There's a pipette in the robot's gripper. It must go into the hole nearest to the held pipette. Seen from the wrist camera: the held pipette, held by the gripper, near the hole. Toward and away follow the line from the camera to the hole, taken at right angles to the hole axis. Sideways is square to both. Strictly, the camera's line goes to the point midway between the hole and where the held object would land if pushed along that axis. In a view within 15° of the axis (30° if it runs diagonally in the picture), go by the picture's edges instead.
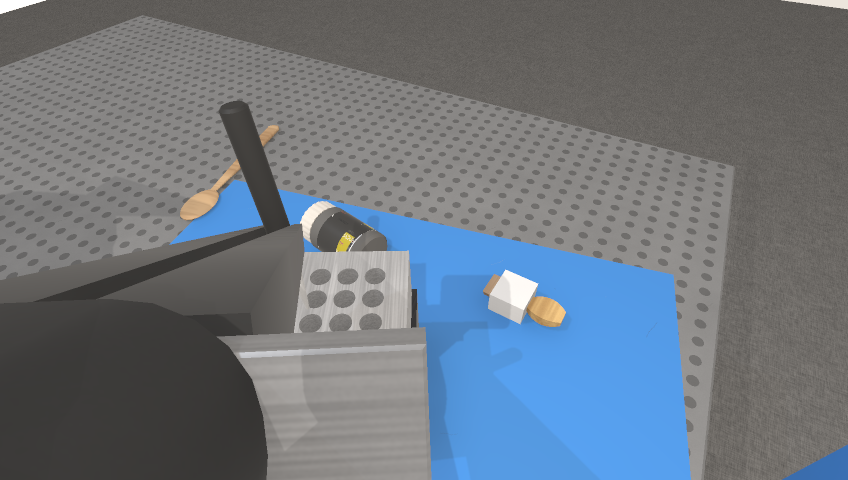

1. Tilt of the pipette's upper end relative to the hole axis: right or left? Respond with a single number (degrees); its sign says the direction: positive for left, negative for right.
0
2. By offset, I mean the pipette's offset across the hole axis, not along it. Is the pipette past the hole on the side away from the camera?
No
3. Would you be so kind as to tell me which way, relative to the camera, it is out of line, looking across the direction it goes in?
Toward the camera
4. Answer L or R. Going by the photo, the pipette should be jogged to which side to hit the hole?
L
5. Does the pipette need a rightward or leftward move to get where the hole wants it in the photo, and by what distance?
Leftward, 1 mm
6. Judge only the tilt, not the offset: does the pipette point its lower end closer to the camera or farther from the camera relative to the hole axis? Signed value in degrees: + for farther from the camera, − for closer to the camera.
-8
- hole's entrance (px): (310, 323)
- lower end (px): (307, 308)
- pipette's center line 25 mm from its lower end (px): (292, 267)
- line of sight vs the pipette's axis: 46°
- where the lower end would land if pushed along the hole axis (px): (314, 326)
